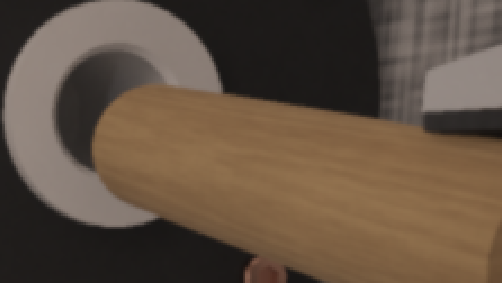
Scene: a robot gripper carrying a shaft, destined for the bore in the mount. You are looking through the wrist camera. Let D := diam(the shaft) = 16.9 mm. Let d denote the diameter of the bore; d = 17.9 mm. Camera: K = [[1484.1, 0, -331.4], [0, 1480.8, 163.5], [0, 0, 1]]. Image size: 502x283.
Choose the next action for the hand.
Swing the shaft's back end 5° up in the image and 6° away from the camera, pivoting on its tip. Shift the shaft 5 mm up in the image. Then guide it straight in.
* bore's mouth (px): x=118, y=113
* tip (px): x=154, y=146
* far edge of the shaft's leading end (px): x=215, y=148
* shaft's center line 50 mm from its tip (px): x=346, y=199
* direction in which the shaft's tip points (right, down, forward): [-0.06, -0.12, 0.99]
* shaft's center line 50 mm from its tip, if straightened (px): x=398, y=155
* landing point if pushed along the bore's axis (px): x=114, y=145
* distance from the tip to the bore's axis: 5 mm
